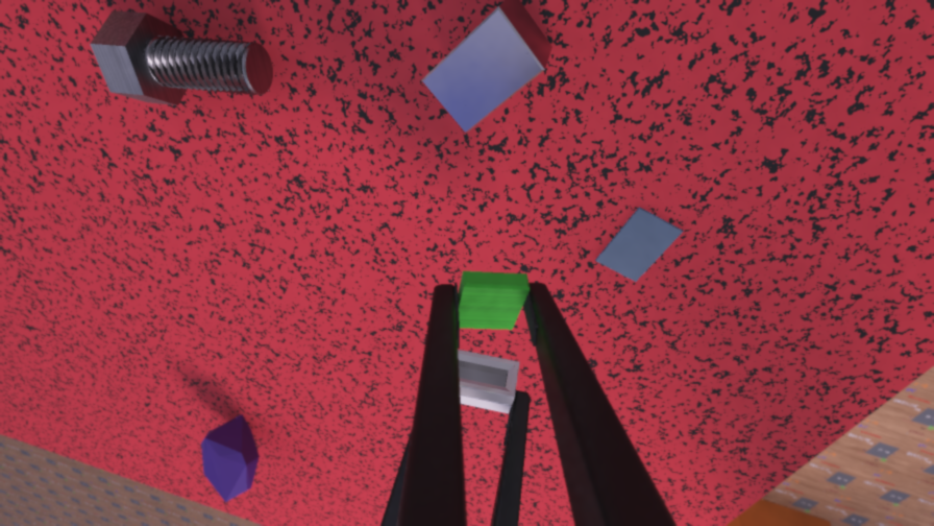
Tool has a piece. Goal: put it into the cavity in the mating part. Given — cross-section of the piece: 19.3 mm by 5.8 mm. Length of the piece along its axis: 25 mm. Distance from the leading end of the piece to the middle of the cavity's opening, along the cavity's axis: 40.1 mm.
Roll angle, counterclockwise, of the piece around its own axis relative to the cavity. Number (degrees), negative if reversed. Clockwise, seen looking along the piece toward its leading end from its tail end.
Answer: 13.8
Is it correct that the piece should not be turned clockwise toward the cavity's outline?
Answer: No
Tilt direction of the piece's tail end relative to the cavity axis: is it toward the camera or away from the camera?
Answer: Away
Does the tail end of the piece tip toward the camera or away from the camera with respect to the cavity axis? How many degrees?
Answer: Away, 5.4°
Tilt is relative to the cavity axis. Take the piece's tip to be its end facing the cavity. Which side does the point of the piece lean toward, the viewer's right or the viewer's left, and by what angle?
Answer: The viewer's left, 5.5°
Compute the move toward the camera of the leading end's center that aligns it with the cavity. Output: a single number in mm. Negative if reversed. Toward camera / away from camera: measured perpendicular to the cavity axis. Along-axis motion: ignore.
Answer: 2.1
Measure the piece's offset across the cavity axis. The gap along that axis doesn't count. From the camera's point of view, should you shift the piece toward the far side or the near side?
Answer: The near side
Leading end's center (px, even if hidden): (482, 322)
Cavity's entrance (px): (481, 371)
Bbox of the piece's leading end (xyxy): [455, 315, 509, 328]
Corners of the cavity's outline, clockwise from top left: (458, 358), (508, 368), (506, 385), (454, 375)
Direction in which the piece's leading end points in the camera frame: [-0.14, 0.59, 0.79]
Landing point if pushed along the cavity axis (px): (476, 365)
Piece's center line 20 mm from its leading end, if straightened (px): (486, 292)
